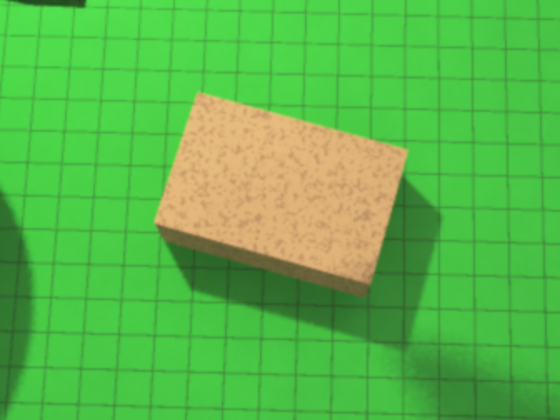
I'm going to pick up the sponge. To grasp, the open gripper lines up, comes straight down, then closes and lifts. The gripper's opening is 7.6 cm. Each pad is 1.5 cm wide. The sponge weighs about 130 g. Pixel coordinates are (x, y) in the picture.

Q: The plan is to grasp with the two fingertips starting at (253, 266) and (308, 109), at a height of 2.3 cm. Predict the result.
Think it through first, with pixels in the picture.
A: Way in: clear.
The fingers overlap it by 0.4 cm from their tips.
Width at the pads: 6.2 cm
Once gripped, the pads press on it head-on.
Weight: about 130 g
Center of mass: (282, 196), 0.1 cm horizontally from the middle of where it's gripped
The pads can hold that.
Answer: It's held firmly, and lifts cleanly.
